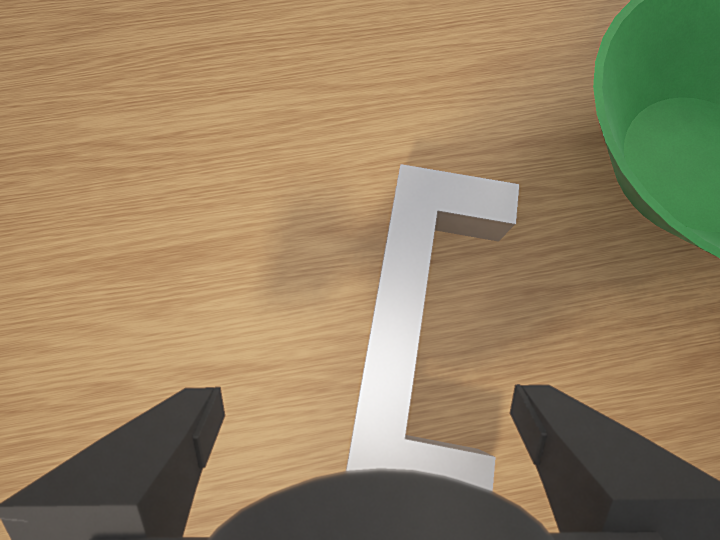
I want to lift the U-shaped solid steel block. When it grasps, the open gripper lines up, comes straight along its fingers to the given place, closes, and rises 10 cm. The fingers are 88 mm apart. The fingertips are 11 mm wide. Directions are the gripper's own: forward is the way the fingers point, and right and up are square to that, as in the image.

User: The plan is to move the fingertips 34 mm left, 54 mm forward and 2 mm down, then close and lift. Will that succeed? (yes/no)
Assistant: no
